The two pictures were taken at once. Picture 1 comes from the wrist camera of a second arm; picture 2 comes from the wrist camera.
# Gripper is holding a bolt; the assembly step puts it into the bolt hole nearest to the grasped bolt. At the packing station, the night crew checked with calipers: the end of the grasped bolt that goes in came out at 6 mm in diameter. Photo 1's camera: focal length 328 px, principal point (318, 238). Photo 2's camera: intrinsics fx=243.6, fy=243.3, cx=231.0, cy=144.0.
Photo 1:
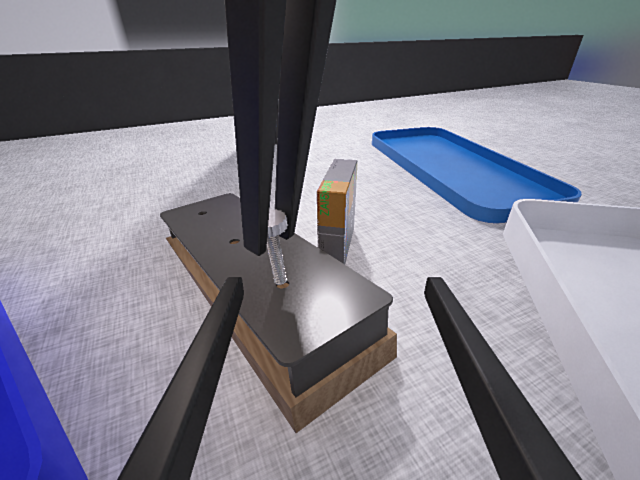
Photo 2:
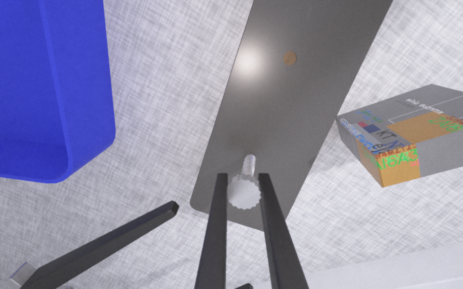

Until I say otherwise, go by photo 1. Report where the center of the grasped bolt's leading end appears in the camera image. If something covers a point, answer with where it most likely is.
(280, 280)
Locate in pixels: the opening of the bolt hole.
(282, 284)
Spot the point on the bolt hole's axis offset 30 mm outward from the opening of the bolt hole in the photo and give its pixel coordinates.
(274, 228)
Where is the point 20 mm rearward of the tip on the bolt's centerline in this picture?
(274, 246)
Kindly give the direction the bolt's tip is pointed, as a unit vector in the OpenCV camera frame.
[0.08, 0.82, 0.57]
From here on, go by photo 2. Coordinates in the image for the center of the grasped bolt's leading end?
(250, 159)
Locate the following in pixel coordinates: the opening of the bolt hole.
(250, 159)
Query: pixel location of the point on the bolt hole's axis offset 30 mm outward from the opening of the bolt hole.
(251, 186)
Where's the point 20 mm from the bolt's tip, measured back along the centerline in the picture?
(246, 177)
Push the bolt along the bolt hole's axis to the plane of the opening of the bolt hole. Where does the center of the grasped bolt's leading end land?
(250, 158)
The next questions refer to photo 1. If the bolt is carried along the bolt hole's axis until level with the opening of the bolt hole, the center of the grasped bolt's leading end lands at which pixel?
(281, 283)
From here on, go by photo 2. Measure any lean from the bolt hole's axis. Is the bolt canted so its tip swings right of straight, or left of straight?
Right
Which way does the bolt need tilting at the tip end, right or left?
Left
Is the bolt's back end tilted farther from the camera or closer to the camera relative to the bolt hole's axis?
farther
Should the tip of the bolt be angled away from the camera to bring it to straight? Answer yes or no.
yes
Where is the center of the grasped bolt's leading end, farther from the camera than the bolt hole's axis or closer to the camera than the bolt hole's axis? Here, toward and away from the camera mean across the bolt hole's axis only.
closer
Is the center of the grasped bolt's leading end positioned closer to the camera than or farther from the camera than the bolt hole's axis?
closer
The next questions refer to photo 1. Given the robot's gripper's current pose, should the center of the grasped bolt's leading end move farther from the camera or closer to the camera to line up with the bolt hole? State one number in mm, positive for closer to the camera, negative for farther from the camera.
0.8
